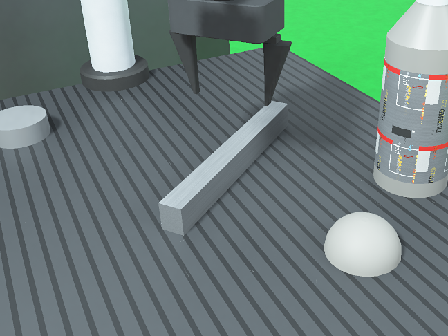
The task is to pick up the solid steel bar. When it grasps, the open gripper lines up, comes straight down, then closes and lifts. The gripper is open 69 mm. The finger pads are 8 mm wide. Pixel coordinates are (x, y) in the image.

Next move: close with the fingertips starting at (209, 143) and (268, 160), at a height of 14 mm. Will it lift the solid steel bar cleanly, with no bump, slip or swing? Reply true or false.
true
